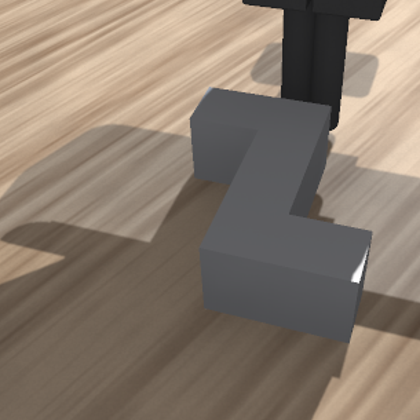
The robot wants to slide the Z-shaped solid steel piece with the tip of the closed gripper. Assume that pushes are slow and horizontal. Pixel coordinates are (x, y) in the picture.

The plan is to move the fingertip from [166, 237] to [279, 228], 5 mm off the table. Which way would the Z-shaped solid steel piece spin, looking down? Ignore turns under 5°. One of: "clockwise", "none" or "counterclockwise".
counterclockwise
